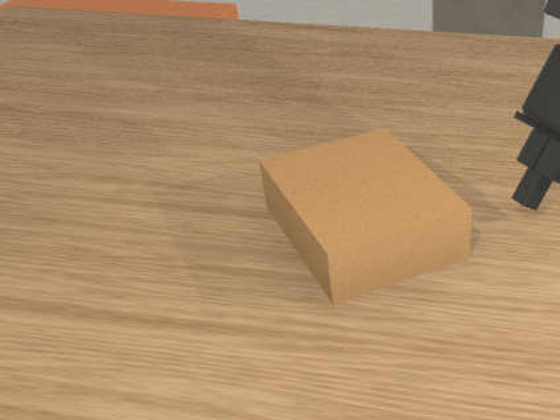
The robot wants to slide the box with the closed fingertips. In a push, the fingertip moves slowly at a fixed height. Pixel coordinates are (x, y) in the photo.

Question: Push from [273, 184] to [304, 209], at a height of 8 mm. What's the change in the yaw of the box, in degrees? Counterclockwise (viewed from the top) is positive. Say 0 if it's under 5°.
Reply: 9

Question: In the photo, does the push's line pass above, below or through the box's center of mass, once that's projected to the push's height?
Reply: Below it

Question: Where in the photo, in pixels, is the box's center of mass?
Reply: [361, 207]

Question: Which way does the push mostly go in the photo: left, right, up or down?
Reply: right
